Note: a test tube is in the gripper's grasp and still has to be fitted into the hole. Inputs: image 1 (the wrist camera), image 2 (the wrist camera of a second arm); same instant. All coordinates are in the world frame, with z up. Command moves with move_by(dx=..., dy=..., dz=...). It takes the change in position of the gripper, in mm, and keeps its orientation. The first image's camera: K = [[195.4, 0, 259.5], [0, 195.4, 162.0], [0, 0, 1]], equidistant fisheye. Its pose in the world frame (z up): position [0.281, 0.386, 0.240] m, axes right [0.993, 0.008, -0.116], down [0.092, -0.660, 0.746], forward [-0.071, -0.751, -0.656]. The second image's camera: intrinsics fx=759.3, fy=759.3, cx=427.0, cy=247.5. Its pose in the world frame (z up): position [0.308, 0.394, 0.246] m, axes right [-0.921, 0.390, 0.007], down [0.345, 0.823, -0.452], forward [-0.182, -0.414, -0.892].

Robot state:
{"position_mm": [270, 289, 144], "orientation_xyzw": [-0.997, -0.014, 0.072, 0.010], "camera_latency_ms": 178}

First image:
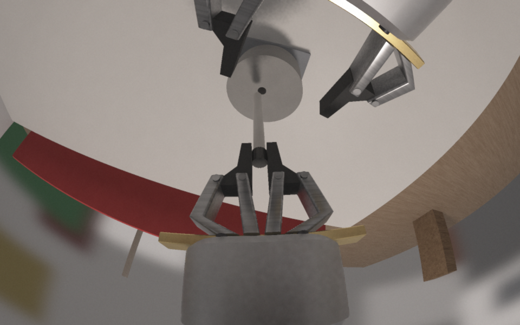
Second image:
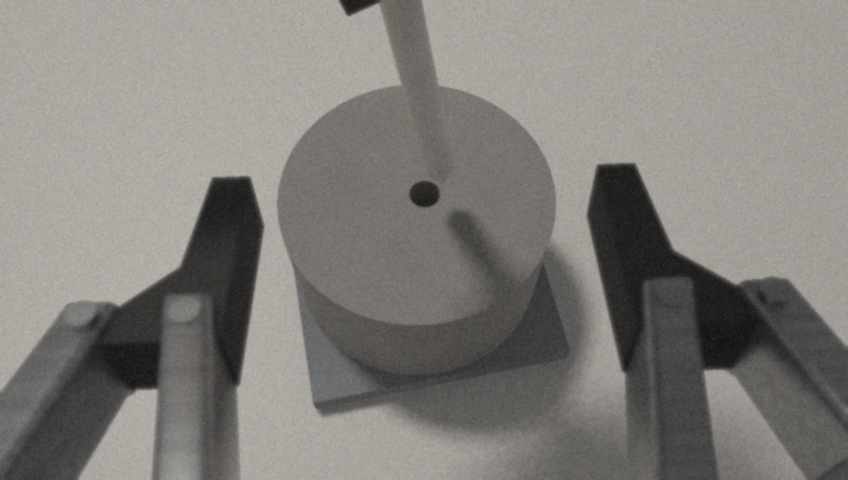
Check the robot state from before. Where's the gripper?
[270, 289, 144]
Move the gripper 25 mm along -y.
move_by(dx=0, dy=-25, dz=0)
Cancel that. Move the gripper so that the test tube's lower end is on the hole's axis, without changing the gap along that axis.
move_by(dx=3, dy=-4, dz=0)
